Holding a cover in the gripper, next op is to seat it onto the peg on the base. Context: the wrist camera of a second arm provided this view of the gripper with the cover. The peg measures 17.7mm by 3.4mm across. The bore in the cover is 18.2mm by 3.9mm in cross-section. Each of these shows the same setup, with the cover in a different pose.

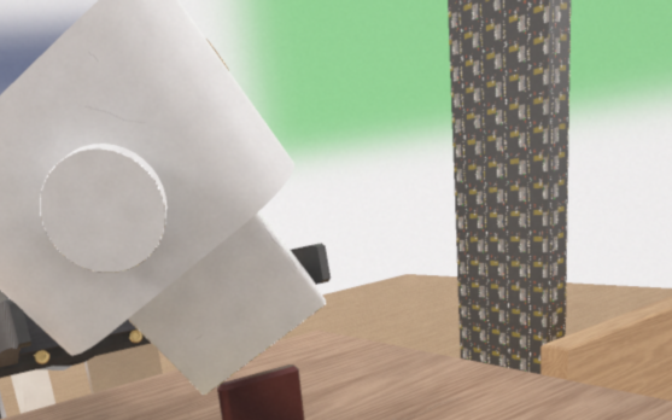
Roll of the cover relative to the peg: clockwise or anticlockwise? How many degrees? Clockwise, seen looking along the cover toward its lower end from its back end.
Clockwise, 24°
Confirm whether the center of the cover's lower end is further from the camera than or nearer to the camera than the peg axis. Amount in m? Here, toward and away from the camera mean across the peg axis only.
Nearer, 0.0034 m
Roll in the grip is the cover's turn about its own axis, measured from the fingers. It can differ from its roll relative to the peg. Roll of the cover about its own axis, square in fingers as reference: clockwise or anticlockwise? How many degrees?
Clockwise, 25°

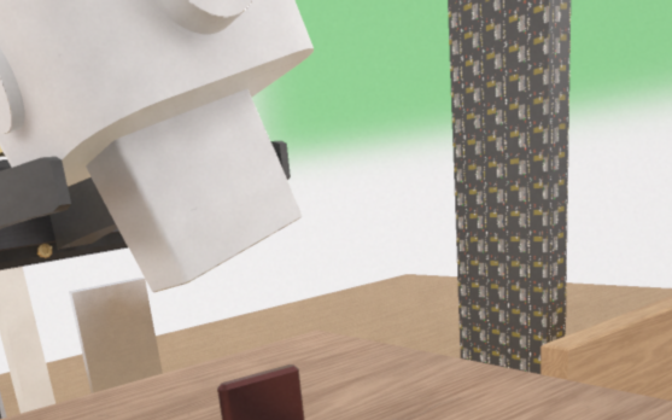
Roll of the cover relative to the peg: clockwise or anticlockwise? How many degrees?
Anticlockwise, 13°
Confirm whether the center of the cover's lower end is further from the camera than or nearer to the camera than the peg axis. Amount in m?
Nearer, 0.0043 m
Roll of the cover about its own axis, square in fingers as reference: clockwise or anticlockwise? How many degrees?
Clockwise, 1°

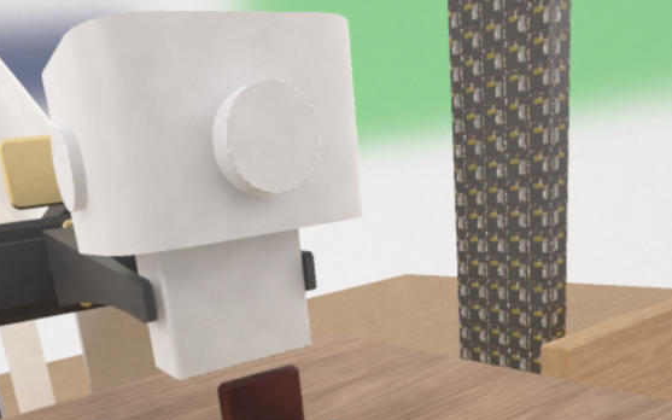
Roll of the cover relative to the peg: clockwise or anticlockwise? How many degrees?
Anticlockwise, 2°
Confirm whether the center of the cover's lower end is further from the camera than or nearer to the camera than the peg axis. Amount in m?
Nearer, 0.0002 m
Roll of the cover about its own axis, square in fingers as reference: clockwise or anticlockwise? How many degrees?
Anticlockwise, 7°

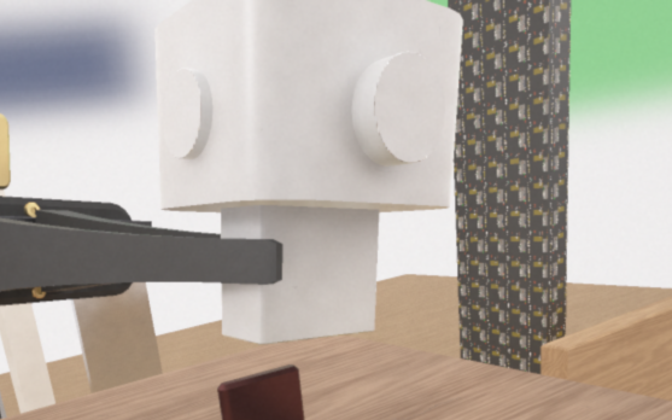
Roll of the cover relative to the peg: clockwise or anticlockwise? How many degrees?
Anticlockwise, 9°
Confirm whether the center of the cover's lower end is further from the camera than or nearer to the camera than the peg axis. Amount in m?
Further, 0.0010 m
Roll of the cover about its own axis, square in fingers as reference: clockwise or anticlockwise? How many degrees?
Clockwise, 17°

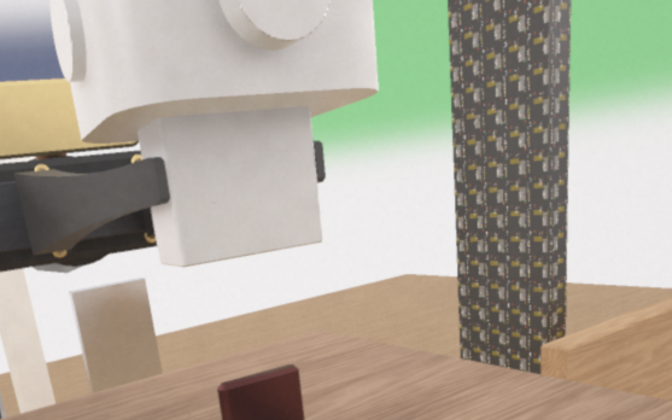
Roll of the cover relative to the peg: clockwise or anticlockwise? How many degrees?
0°
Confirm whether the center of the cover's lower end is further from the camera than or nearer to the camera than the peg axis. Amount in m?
0.0000 m
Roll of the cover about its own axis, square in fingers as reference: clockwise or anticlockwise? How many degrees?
0°

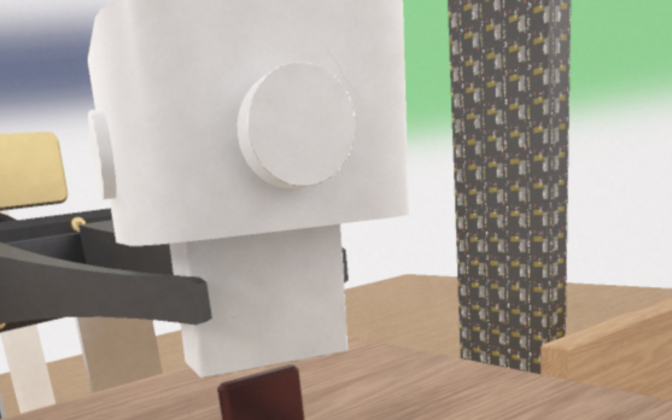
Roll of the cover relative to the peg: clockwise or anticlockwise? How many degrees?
Clockwise, 7°
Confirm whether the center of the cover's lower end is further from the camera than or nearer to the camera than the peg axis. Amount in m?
Nearer, 0.0052 m
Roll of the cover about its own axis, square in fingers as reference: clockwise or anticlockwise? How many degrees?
Clockwise, 20°

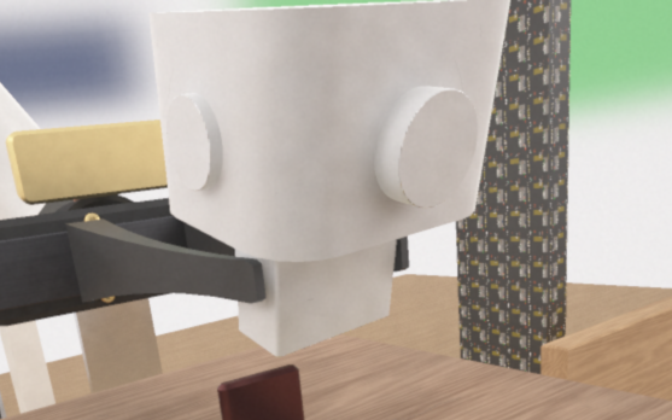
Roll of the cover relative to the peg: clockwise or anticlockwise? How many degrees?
Anticlockwise, 7°
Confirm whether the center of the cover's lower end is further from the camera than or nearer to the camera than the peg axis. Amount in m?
Further, 0.0039 m
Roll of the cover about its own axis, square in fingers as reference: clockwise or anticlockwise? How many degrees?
Anticlockwise, 7°
